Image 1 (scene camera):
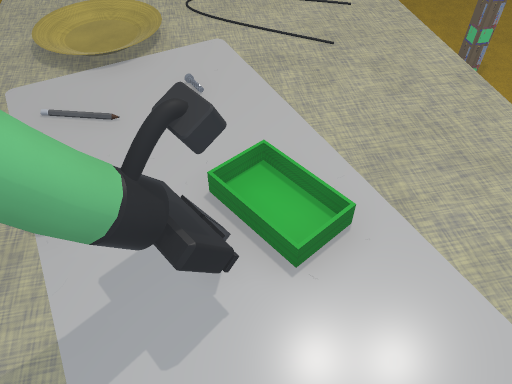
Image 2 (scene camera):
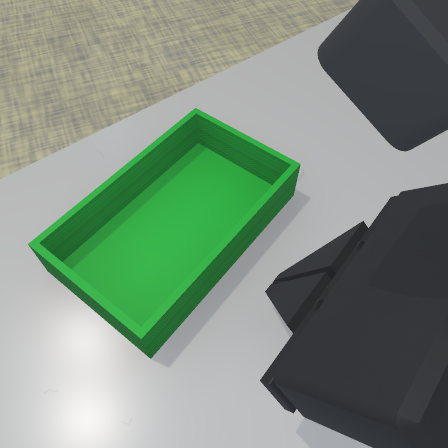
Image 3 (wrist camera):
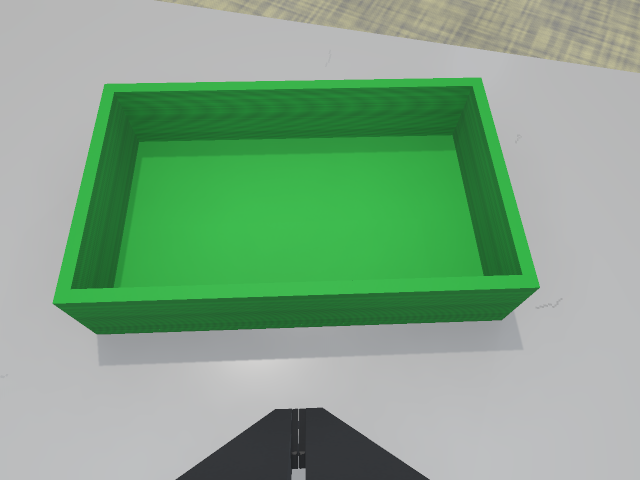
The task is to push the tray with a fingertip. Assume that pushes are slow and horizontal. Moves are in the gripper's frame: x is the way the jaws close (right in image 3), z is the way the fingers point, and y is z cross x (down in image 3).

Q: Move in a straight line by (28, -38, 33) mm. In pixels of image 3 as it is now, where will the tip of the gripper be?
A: (381, 248)

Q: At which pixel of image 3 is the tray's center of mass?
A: (299, 206)

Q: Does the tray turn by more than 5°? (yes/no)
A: yes
